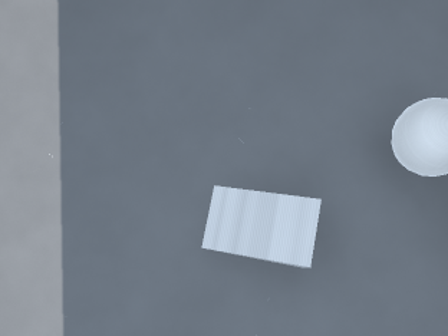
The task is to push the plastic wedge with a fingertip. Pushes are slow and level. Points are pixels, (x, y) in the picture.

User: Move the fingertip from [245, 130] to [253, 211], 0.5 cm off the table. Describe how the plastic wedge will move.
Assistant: It slides, and turns counterclockwise by about 15° (seen from above).
